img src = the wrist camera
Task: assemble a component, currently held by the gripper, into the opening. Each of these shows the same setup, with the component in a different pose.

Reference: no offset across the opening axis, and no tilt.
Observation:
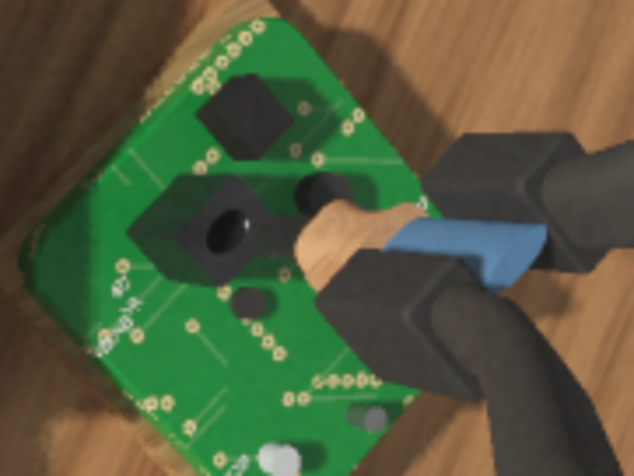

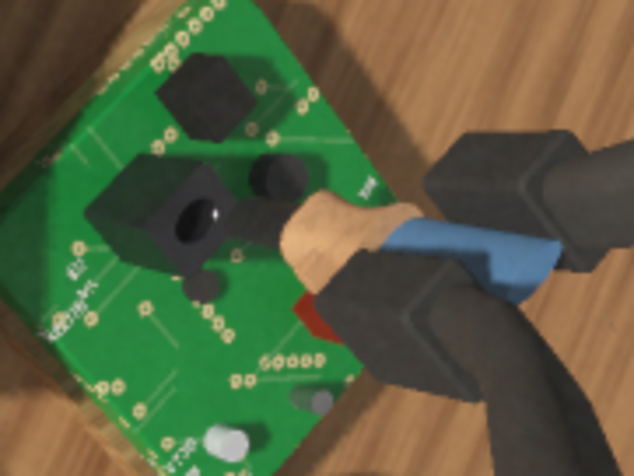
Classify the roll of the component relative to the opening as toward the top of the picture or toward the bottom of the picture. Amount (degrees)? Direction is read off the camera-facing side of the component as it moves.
0°
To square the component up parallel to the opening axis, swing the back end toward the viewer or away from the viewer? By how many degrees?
0°
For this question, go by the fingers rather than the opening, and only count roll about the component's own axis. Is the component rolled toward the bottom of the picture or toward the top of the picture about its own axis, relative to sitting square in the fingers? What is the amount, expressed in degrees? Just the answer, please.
0°
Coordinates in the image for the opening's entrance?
(196, 221)
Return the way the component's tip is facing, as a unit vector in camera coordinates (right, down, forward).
[-0.52, -0.13, 0.84]
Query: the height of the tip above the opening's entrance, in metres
0.009 m

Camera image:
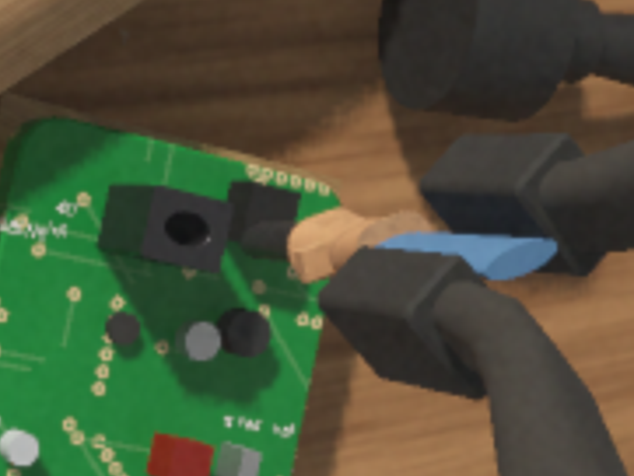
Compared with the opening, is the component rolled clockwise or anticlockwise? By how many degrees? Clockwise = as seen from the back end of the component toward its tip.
anticlockwise, 30°
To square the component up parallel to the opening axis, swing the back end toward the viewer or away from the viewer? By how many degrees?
toward, 2°
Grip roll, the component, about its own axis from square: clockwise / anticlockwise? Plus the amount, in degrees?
clockwise, 26°
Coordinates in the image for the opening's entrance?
(187, 229)
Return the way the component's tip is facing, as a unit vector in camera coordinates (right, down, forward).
[-0.46, -0.05, 0.89]
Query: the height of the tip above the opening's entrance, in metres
0.024 m

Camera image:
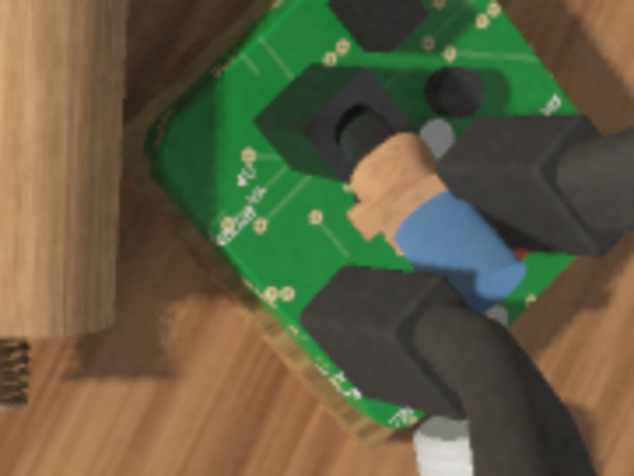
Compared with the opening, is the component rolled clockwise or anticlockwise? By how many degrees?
0°
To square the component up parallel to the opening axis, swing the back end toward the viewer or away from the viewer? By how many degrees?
away, 9°
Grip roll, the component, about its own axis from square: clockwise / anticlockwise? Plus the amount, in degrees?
anticlockwise, 1°
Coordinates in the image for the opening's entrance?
(356, 125)
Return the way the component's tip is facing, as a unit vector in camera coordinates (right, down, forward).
[-0.15, -0.37, 0.92]
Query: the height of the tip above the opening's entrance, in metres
0.007 m

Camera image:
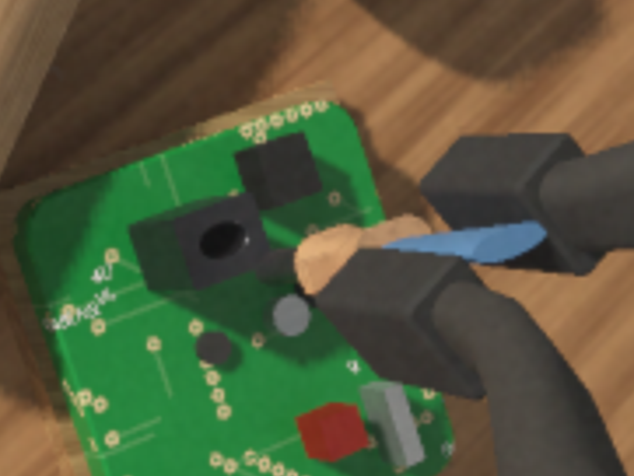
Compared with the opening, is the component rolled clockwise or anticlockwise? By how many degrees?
clockwise, 1°
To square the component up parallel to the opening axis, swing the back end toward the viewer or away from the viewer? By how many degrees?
0°
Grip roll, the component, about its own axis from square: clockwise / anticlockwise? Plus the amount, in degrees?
clockwise, 26°
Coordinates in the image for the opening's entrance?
(223, 240)
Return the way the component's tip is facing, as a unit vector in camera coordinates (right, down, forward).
[-0.40, 0.05, 0.92]
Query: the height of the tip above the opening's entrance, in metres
0.013 m

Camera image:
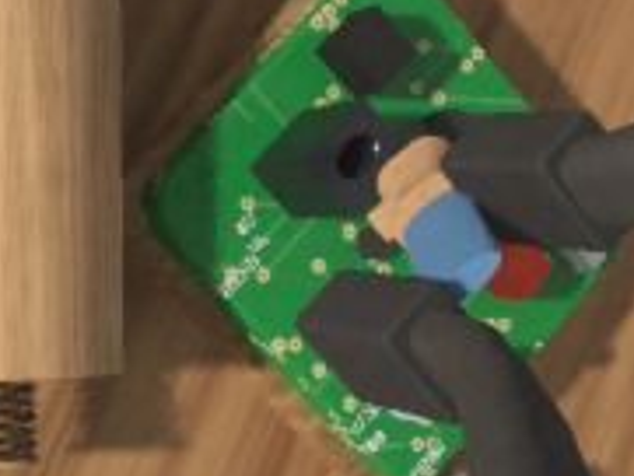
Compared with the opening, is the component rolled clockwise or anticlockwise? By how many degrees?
0°
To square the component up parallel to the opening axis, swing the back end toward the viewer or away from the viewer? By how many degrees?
away, 26°
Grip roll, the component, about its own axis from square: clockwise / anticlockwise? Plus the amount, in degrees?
0°
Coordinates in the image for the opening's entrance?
(357, 156)
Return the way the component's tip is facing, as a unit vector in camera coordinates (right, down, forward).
[0.00, -0.33, 0.95]
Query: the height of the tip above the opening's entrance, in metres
0.006 m

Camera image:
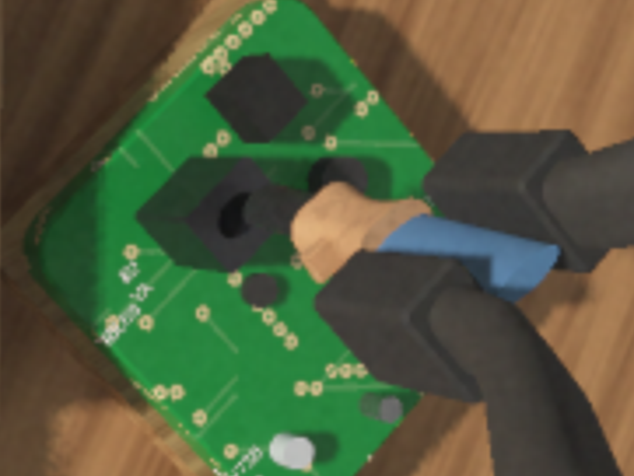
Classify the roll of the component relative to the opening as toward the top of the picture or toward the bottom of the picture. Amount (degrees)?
up, 5°
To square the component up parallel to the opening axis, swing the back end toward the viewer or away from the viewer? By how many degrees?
toward, 3°
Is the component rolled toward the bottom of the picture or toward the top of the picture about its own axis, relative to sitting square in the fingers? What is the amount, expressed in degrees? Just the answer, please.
up, 5°
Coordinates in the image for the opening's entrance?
(239, 215)
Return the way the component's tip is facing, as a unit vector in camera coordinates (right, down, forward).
[-0.46, -0.16, 0.87]
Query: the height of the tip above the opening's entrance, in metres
0.006 m

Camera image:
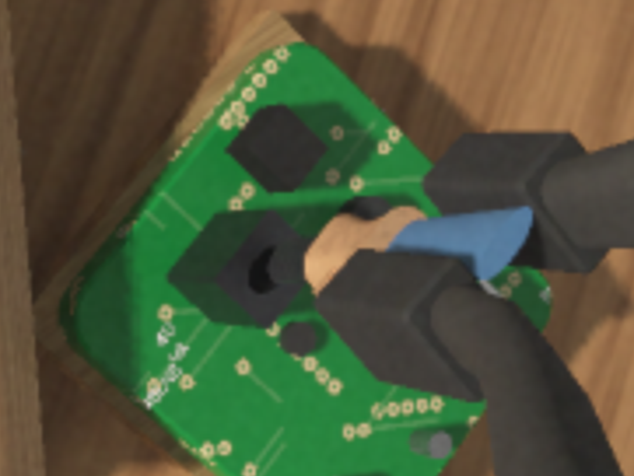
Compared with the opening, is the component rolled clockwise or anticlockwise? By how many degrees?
anticlockwise, 1°
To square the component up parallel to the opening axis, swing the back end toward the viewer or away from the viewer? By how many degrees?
away, 2°
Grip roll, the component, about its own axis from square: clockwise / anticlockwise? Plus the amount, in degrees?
anticlockwise, 5°
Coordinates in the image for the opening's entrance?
(269, 269)
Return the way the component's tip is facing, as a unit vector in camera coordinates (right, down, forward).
[-0.36, 0.03, 0.93]
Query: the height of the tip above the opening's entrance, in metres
0.004 m
